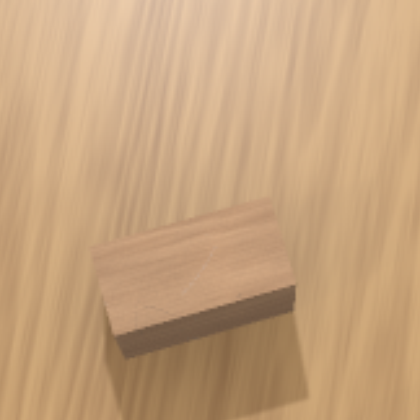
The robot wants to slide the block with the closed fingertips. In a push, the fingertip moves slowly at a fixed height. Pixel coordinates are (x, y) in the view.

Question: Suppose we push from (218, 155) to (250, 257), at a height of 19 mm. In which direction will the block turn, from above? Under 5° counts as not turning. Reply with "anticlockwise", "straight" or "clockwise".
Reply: clockwise
